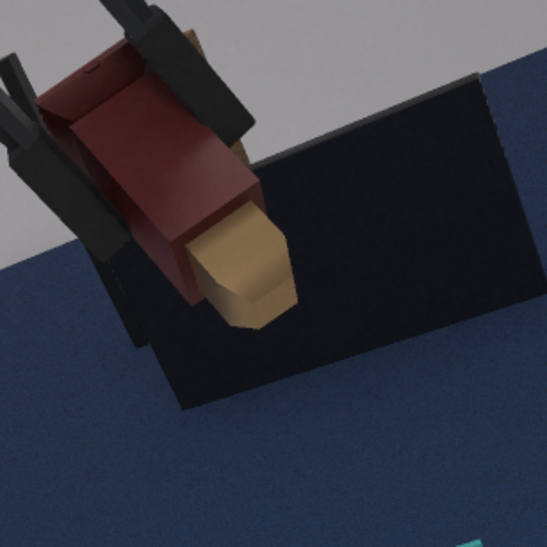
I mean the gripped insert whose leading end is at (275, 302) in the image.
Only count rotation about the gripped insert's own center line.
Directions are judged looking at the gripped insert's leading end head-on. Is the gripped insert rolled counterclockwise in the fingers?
No
